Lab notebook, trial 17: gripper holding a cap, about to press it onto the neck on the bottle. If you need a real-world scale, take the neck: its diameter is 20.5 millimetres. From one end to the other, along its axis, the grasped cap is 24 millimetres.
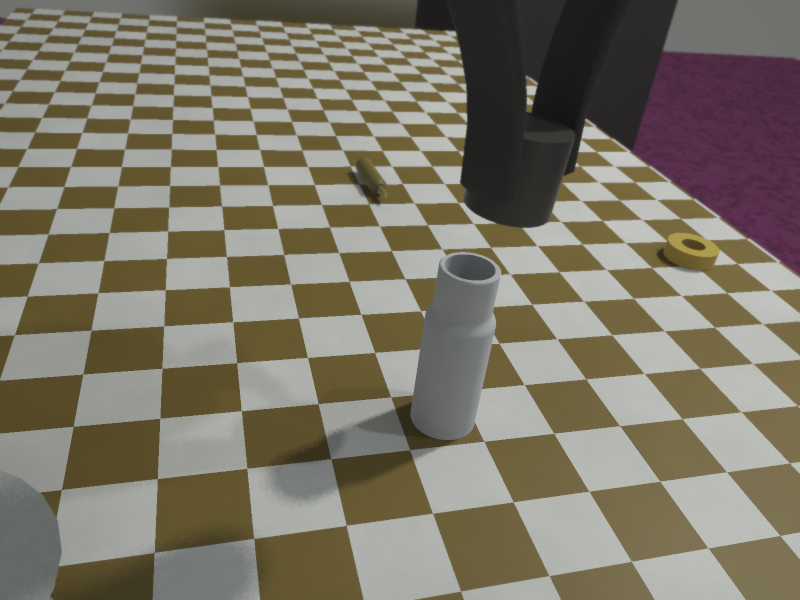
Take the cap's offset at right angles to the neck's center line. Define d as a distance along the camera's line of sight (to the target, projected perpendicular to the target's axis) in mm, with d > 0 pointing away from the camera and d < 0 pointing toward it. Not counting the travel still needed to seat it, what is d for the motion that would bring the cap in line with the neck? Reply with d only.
16.7
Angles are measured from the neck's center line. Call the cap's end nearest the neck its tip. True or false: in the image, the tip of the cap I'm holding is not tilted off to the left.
False
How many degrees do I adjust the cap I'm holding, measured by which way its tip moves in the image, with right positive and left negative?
3°
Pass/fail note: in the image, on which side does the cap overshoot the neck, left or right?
Right
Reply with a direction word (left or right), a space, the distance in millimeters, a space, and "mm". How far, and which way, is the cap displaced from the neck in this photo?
right 7.3 mm
